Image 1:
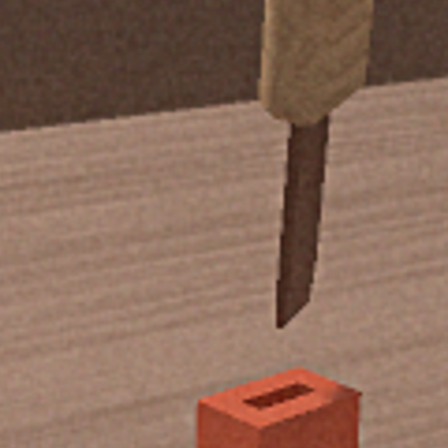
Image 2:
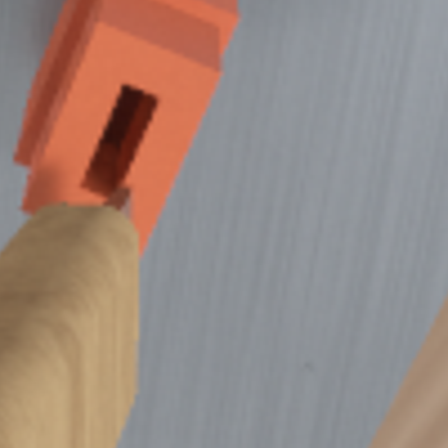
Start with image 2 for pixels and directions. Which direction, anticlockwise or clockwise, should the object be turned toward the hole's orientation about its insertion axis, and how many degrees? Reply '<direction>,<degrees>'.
clockwise,22
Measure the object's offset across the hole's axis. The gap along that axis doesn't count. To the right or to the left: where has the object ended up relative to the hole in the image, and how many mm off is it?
To the right, 2 mm
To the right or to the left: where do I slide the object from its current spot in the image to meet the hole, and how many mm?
To the left, 2 mm
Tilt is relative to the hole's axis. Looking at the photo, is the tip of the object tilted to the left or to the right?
To the right.
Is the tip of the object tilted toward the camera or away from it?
away
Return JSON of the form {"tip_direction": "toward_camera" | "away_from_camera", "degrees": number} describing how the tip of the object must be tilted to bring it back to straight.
{"tip_direction": "toward_camera", "degrees": 7}
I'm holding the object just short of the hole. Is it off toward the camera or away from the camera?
It's off away from the camera.
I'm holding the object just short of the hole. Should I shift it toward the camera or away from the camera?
I should shift it toward the camera.
